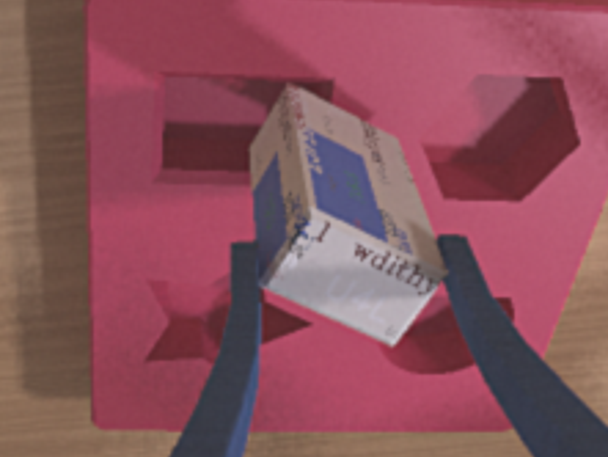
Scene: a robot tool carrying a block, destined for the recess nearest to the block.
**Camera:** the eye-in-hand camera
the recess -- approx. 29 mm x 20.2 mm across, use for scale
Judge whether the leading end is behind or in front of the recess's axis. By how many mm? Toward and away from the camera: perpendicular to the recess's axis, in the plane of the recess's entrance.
3 mm behind
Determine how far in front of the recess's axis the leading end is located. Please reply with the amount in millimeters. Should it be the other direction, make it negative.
-3
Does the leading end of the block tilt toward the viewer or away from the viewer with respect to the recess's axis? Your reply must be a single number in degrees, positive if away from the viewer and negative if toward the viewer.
8.8
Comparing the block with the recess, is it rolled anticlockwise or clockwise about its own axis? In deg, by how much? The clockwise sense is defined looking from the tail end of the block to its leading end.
23.9 deg clockwise
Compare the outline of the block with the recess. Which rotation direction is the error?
Clockwise
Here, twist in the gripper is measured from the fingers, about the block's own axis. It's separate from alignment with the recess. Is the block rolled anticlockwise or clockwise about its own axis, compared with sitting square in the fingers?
Clockwise
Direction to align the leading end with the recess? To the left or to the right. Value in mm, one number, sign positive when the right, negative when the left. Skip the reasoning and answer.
-15
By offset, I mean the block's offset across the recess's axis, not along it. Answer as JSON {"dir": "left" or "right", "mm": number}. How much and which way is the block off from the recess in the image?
{"dir": "right", "mm": 15}
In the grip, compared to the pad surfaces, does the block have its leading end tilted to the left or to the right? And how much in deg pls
0.0 deg
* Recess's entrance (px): [240, 132]
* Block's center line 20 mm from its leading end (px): [333, 189]
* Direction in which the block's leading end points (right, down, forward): [0.00, -0.53, 0.85]
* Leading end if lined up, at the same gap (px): [241, 143]
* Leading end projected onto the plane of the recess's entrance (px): [320, 130]
